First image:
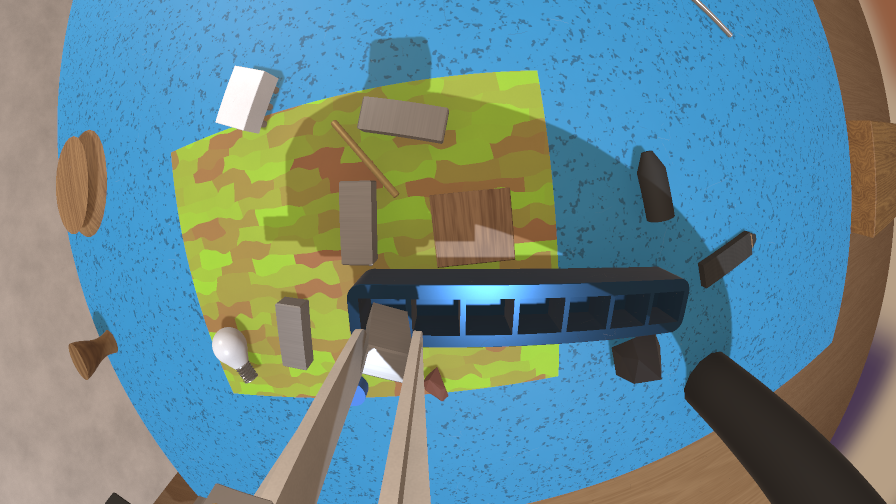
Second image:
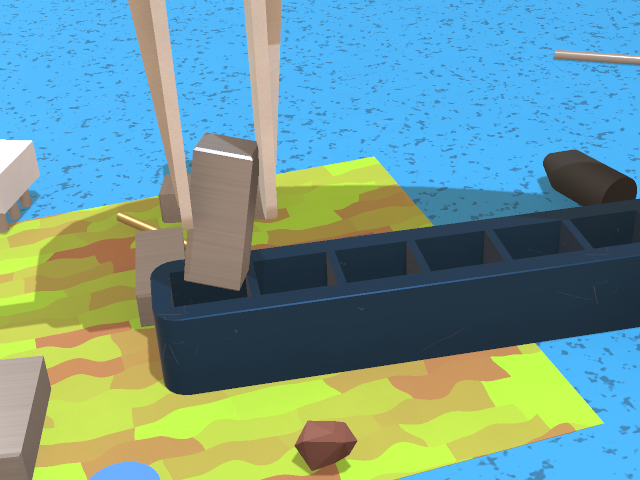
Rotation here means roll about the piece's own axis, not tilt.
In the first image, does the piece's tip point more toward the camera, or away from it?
away
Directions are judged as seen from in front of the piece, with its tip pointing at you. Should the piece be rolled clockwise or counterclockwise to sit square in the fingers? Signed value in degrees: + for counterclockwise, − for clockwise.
-19
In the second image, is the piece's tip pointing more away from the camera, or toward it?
away
